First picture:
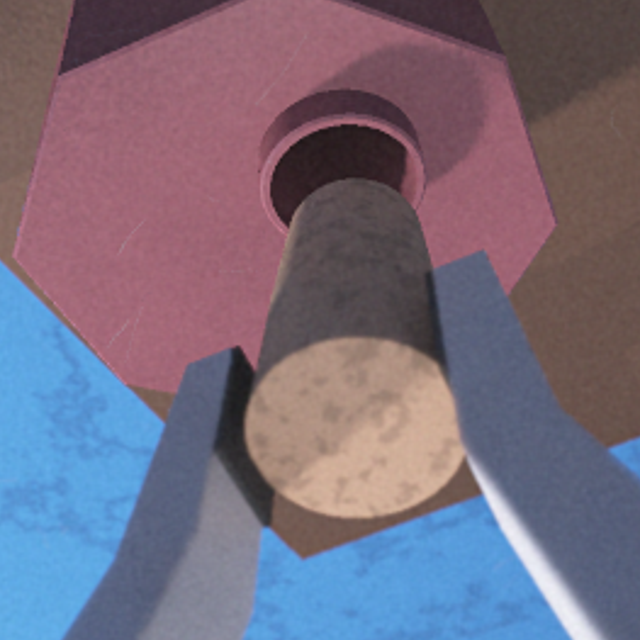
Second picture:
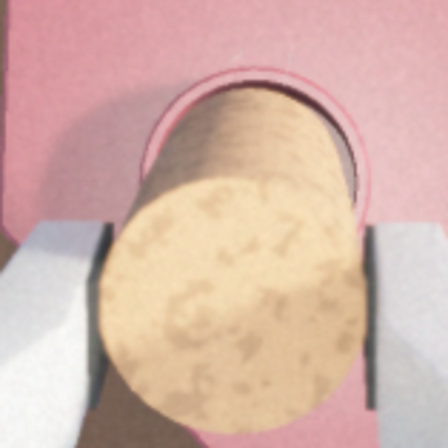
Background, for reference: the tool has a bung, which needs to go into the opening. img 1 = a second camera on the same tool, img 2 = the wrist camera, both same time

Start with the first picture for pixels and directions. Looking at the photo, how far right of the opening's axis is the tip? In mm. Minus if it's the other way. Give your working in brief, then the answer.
Tip at [355, 241], opening at [344, 187]
Gap along the axis ≈ 10.3 mm
Pushed straight in, it lands at [345, 189]
Its miss has a component of 1.4 px right
Scale that way ≈ 7.98 px/mm
Offset = 1.4 / 7.98 = 0.2 mm
So: +0.2
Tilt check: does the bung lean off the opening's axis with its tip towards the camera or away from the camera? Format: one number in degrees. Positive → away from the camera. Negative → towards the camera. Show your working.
Tip at [355, 241]
30 mm back along its center line: [357, 387]
If it were straight, that would be at [392, 441]
The difference has a component of 50.9 px towards the camera
At about 6.96 px/mm, that's 50.9 / 6.96 = 7.3 mm
Its rear end leans asin(7.3 / 30) = 14° that way, so its tip points away from the camera
So: +14
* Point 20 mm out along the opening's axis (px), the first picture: [363, 295]
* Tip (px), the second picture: [249, 178]
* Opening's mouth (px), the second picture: [254, 182]
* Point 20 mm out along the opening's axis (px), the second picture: [245, 181]
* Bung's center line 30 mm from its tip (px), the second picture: [236, 280]
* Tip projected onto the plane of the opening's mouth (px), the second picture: [253, 179]
